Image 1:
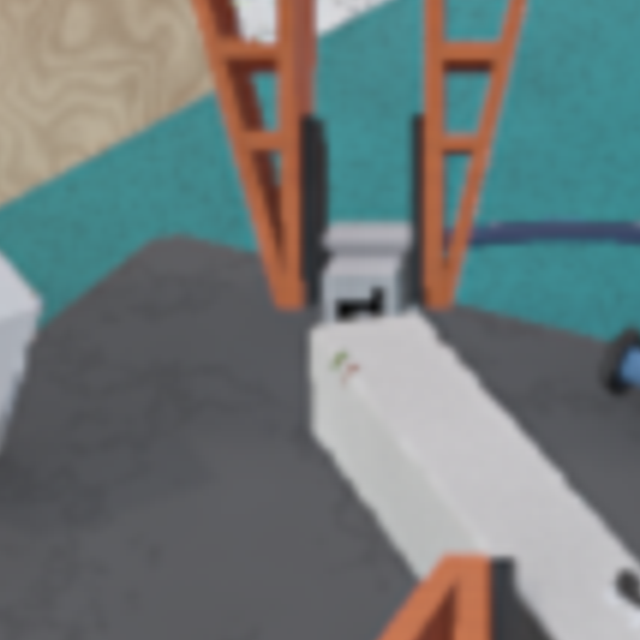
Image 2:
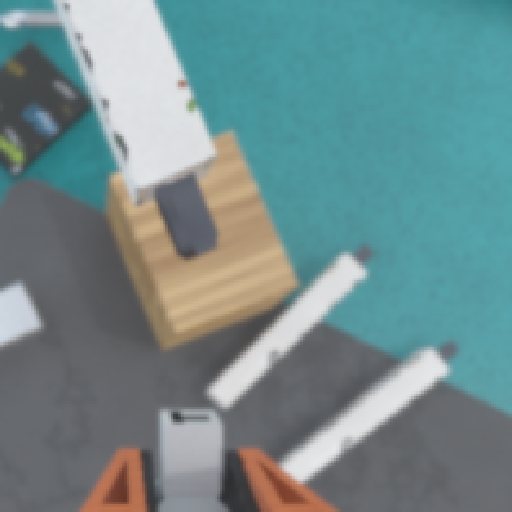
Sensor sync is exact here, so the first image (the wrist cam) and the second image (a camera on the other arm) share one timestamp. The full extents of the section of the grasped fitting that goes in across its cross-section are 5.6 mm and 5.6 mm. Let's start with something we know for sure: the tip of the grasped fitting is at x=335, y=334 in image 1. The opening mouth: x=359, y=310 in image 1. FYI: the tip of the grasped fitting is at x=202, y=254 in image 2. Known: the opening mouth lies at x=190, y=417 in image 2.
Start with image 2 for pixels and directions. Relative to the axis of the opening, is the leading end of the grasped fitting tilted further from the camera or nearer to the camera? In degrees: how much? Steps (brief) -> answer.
If it were straight, the grasped fitting would be seen about 88° from end-on
It's seen about 94° from end-on
Its tail end leans 94 - 88 = 6° further from the camera, so its leading end points nearer to the camera
So: 6° nearer

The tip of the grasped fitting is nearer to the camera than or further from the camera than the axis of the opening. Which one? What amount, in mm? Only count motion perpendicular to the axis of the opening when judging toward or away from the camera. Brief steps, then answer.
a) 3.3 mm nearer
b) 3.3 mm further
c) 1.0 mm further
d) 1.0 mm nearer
Image 2: leading end at x=202, y=254, opening at x=190, y=417
Image 1: leading end at x=335, y=334, opening at x=359, y=310
Let g be the gap along the axis, d the offset away from image 2's camera, and s the offset to the right in image 2
s ≈ 0.8 mm
In image 2 it looks 22.0 mm out along the axis: 0.95 g + 0.3 d = 22.0
In image 1 it looks 3.1 mm out along the axis: 0.25 g + 0.95 d + 0.2 s = 3.1
Solving: g = 24.2 mm, d = -3.3 mm
So: a

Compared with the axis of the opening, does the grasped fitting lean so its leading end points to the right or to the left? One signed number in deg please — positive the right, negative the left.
+24
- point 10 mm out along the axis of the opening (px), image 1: x=352, y=331
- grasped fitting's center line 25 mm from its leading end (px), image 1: x=424, y=446
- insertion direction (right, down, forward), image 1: [0.01, -0.32, 0.95]
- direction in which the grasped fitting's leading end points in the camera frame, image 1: [-0.38, -0.44, 0.81]
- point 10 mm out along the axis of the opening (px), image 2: x=192, y=352
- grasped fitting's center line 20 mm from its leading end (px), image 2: x=144, y=111
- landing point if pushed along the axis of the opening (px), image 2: x=195, y=424
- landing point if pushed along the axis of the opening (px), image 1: x=356, y=282
